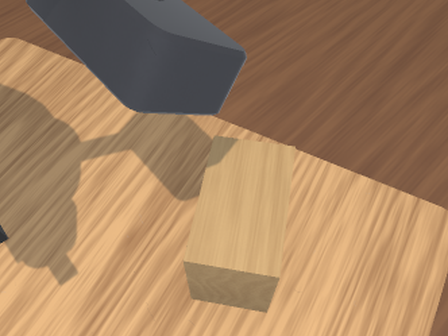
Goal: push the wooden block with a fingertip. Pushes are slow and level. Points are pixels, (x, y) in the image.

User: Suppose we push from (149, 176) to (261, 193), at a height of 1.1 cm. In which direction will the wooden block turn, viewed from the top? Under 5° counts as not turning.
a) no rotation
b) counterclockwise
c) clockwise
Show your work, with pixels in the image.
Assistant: In the image, it goes mostly right.
The center of mass is at (241, 226). Projected to the push's height, it's at (239, 239).
The push's line passes above the center of mass.
Pushing right, above the center of mass, turns it clockwise.
Answer: c
